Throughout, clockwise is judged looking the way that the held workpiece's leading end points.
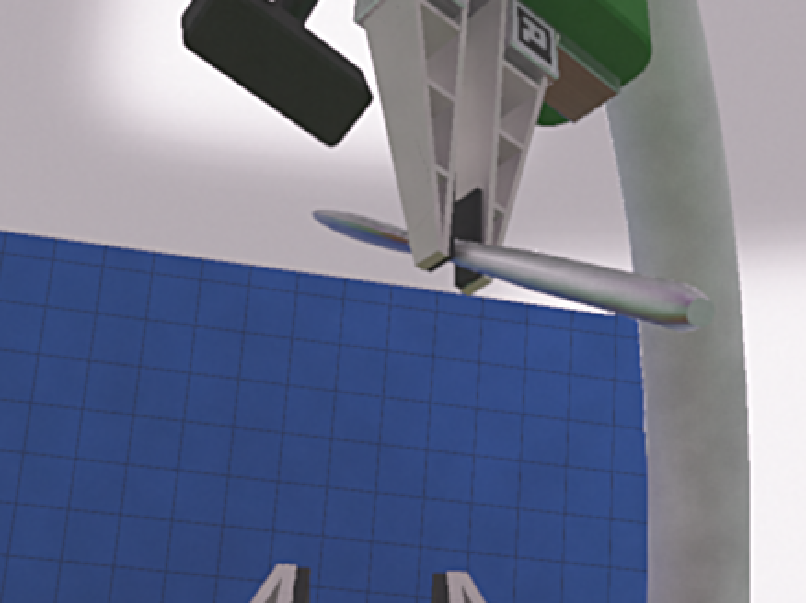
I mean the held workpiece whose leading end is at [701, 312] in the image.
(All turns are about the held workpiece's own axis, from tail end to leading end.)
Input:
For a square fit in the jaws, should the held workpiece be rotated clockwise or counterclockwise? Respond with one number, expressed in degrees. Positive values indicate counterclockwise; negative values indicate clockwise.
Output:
9

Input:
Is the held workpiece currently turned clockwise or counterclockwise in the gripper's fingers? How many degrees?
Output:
9° clockwise
